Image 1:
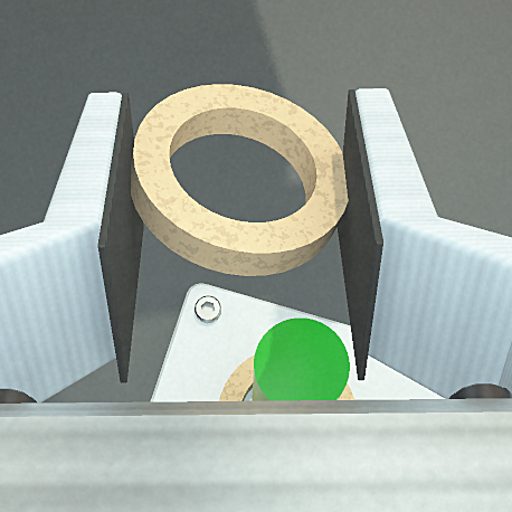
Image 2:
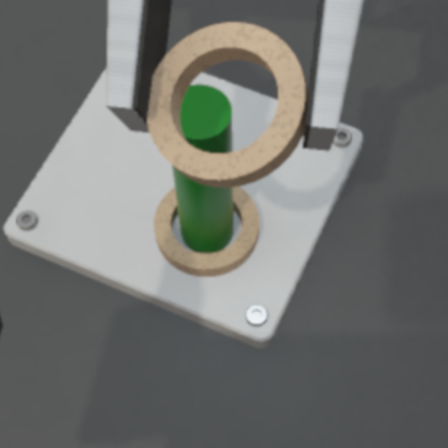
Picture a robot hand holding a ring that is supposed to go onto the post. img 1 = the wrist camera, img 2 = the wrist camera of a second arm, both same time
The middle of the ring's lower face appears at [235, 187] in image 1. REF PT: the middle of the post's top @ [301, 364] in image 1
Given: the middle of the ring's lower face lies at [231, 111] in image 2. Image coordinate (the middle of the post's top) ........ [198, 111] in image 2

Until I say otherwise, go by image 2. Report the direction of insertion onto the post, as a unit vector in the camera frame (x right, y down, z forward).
[0.00, 0.42, 0.91]
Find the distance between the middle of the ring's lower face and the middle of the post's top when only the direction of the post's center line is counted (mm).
24.5
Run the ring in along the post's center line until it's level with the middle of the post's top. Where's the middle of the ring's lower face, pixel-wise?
[232, 187]
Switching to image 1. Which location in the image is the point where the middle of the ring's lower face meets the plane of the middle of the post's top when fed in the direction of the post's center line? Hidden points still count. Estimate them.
[237, 252]
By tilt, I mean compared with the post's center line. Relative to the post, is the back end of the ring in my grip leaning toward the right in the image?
Yes
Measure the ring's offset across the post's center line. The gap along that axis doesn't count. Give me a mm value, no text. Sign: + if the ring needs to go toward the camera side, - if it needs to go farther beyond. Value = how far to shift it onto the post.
16.0
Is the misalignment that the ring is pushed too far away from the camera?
Yes
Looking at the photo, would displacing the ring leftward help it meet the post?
No
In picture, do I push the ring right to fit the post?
Yes
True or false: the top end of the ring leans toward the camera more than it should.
False
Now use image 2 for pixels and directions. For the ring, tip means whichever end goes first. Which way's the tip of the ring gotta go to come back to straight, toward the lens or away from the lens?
Toward
